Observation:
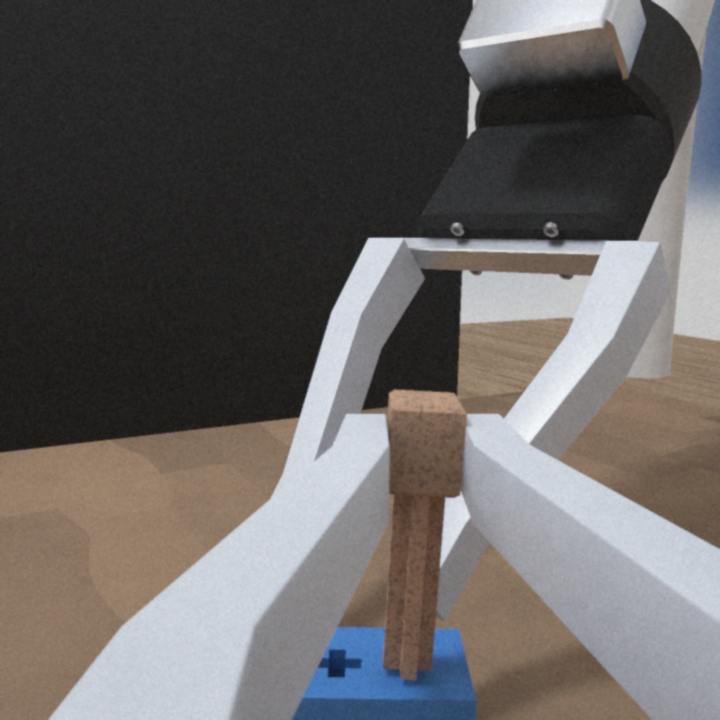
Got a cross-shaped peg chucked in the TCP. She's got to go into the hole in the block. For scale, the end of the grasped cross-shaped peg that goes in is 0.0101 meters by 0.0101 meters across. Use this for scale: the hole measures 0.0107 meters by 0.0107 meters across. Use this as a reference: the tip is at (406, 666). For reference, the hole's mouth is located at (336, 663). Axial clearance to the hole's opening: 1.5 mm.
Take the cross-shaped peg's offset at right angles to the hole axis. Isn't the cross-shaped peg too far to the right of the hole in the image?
Yes
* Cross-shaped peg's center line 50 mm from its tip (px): (423, 436)
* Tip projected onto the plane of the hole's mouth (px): (406, 672)
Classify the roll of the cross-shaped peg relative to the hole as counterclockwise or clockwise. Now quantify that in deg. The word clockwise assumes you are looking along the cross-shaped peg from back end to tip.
0°
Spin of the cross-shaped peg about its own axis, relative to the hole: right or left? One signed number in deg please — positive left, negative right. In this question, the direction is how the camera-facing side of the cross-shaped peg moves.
0
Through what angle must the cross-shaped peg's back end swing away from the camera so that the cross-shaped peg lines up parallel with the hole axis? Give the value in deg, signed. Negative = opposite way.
0
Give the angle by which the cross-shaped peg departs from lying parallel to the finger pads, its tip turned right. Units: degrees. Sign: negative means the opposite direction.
-3
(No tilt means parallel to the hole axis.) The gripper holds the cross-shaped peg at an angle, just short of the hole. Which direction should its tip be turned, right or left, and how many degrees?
Right, 2 degrees
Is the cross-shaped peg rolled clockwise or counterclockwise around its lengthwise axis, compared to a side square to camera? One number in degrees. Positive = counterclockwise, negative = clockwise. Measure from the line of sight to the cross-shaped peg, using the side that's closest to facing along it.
6
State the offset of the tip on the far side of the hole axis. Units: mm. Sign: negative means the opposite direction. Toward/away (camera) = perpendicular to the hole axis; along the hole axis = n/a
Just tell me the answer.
-2.7
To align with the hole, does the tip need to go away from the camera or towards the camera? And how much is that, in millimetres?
Away, 2.7 mm
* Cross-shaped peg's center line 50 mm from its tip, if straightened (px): (413, 435)
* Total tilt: 2°
